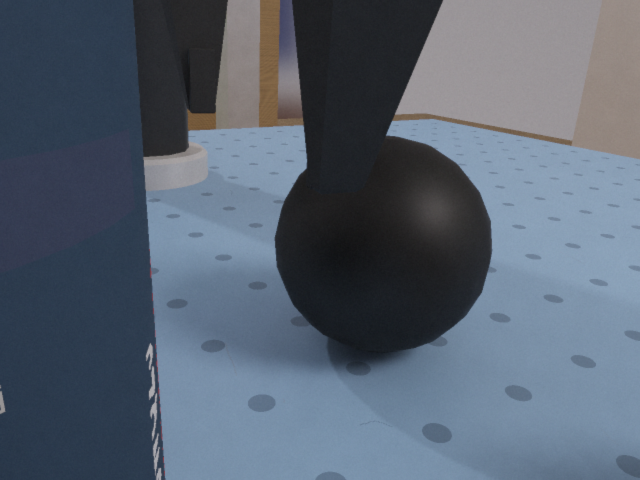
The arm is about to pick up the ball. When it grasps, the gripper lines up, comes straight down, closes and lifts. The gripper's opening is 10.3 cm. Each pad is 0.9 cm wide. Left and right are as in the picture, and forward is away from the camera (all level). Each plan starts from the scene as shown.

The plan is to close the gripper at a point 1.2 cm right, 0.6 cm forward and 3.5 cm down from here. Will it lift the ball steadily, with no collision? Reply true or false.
false

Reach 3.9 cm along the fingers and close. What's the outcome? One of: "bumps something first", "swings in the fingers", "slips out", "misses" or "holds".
misses

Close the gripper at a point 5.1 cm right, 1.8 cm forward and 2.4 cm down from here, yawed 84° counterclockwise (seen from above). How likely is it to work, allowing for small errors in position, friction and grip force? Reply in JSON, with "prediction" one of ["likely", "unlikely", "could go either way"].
{"prediction": "could go either way"}

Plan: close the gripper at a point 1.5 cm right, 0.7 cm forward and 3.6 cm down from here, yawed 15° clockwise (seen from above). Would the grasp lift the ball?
No

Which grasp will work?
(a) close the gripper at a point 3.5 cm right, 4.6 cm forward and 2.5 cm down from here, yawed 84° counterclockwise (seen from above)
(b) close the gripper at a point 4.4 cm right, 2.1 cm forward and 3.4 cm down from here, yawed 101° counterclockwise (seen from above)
(b)

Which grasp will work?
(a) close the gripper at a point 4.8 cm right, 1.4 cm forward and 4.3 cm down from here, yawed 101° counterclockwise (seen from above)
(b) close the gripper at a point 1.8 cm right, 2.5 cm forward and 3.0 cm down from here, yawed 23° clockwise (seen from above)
(a)
